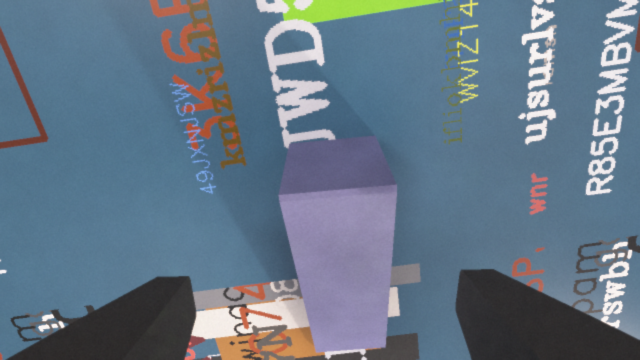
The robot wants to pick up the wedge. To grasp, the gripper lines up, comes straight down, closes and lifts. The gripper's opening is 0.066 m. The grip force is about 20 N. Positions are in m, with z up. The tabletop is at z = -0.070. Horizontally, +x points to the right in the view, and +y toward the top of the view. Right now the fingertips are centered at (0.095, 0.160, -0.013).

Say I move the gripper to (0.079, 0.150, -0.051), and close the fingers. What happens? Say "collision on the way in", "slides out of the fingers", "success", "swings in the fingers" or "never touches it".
collision on the way in
